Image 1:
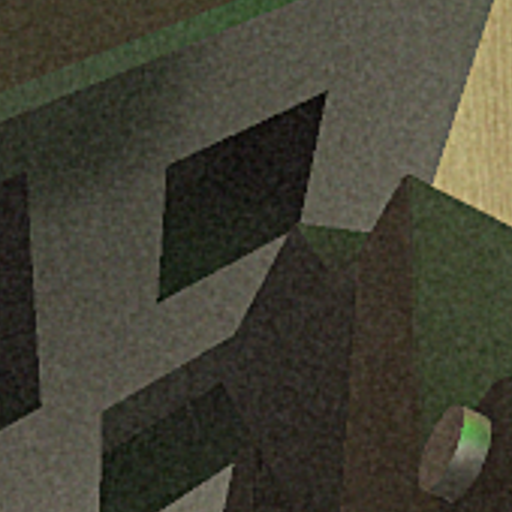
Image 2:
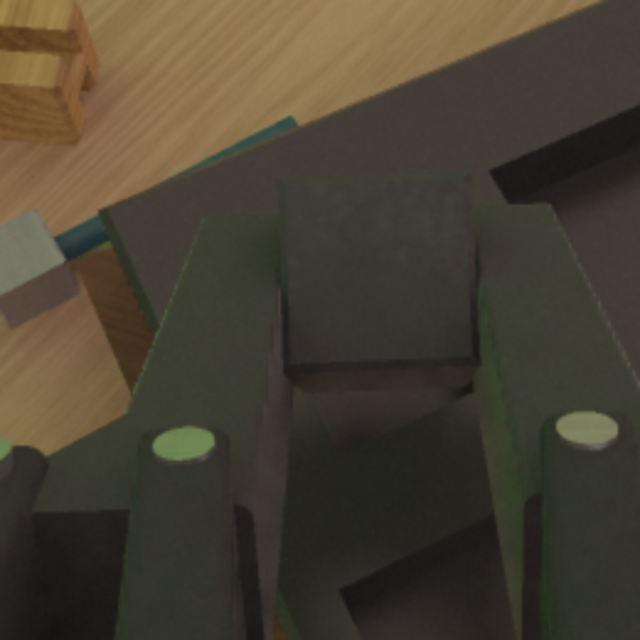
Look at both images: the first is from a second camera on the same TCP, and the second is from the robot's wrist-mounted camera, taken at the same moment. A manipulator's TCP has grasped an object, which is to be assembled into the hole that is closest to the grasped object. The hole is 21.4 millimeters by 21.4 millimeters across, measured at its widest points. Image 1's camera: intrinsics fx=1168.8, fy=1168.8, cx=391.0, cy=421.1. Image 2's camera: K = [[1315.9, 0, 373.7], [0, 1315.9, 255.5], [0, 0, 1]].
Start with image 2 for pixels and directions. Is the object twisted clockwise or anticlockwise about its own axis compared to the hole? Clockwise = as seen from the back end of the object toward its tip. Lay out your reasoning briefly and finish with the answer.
Across its tip, its midline runs from (309, 313) to (454, 307)
Matched to the hole, that would run from (316, 343) to (447, 278)
So it's rolled about 24° clockwise
So: Clockwise

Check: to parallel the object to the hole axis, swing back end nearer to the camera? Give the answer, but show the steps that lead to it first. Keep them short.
If it were straight, the object would be seen about 25° from end-on
It's seen about 7° from end-on
Its back end leans 25 - 7 = 18° nearer to the camera, so its tip points further from the camera
So: No

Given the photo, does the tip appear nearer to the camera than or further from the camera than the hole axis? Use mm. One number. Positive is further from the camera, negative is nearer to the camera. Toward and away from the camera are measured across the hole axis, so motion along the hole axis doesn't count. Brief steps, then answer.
Image 2: tip at (381, 310), hole at (378, 351)
Image 1: tip at (325, 300), hole at (240, 199)
Let g be the gap along the axis, d the offset away from image 2's camera, and s the offset to the right in image 2
s ≈ 0.6 mm
In image 2 it looks 4.9 mm out along the axis: 0.4 g + 0.92 d = 4.9
In image 1 it looks 13.4 mm out along the axis: 0.87 g + 0.42 d + 0.26 s = 13.4
Solving: g = 16.0 mm, d = -1.6 mm
So: -1.6

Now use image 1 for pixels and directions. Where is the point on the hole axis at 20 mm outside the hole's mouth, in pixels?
(362, 318)

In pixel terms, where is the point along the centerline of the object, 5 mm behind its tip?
(346, 332)

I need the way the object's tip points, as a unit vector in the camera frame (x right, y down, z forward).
[-0.48, -0.71, 0.52]

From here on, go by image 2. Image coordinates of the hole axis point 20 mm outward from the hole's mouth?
(375, 285)

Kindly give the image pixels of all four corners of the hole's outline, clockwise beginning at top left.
(272, 318), (414, 255), (488, 385), (340, 455)

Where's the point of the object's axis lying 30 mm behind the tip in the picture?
(377, 272)

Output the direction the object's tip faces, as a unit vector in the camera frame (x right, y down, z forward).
[0.02, 0.17, 0.99]

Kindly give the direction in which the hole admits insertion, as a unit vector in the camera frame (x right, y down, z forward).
[0.02, 0.46, 0.89]

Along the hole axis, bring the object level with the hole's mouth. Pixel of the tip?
(384, 361)

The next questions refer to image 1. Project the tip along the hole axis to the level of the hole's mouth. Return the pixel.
(228, 205)
